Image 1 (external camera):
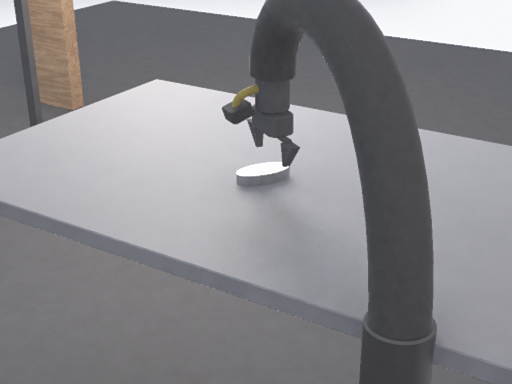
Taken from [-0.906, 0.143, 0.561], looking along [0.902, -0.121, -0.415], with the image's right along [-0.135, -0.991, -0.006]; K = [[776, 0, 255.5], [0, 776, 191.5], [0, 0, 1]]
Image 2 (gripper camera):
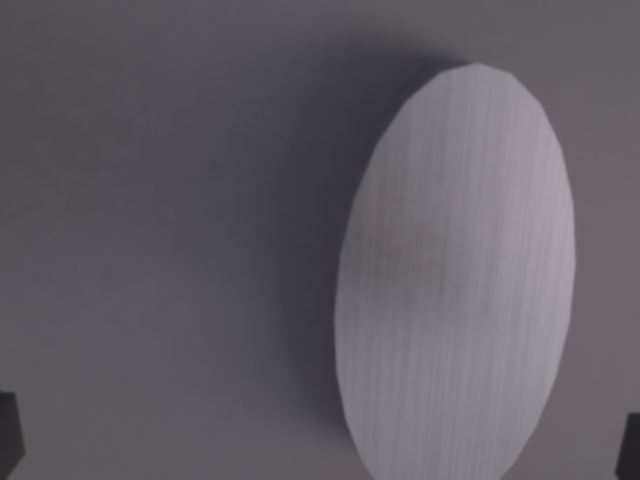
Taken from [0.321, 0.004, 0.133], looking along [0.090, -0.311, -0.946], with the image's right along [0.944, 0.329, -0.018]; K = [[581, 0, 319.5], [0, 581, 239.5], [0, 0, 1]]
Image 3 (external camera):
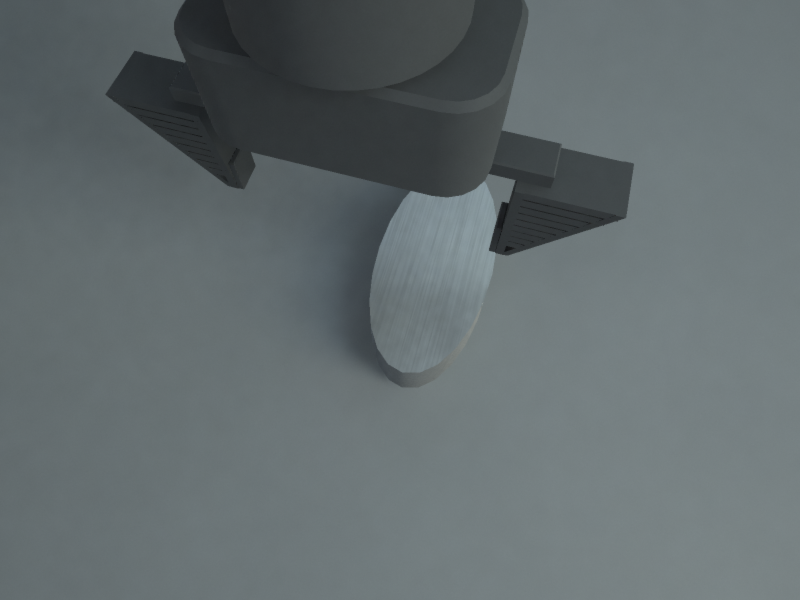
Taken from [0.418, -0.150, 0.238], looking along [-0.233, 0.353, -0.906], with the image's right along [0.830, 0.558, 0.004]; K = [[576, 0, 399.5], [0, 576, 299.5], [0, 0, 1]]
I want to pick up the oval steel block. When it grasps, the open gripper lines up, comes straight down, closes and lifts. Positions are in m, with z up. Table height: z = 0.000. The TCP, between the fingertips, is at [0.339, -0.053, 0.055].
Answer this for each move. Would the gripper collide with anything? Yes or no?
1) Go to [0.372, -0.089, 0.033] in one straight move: No
